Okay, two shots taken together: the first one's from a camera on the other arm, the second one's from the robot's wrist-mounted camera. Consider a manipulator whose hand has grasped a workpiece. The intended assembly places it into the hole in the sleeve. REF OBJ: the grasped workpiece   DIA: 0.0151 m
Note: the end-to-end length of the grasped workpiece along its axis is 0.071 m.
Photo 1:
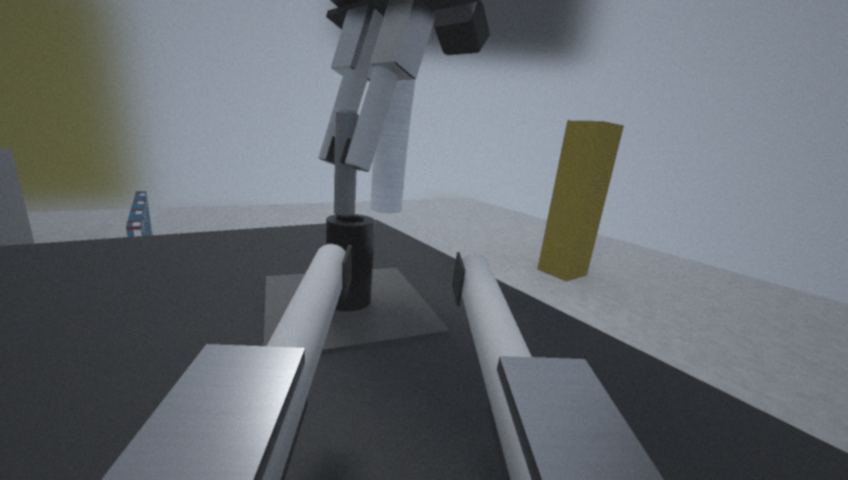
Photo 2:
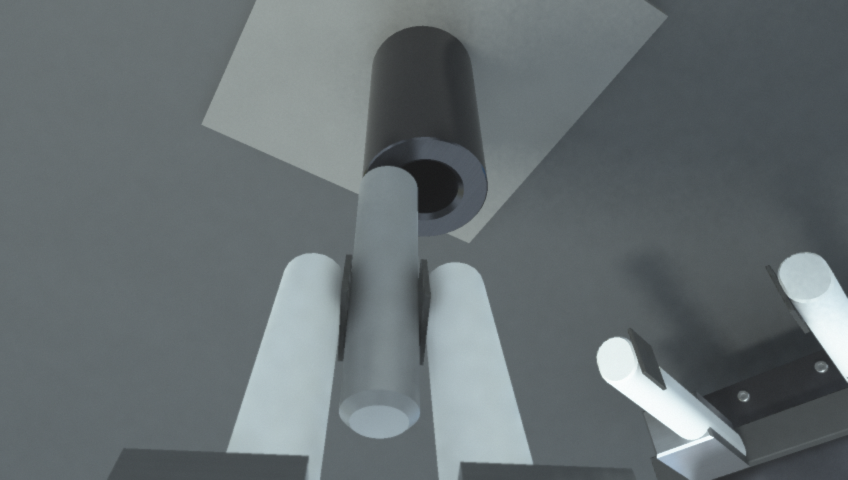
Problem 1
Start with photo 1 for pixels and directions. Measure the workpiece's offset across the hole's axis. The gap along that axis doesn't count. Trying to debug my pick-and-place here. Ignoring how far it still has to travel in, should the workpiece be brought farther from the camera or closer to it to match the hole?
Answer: Closer

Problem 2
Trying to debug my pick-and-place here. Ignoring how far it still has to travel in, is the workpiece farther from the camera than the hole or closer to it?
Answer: Farther

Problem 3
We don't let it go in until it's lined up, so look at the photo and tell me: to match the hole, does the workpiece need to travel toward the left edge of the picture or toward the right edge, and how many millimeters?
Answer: Toward the right edge, 5 mm
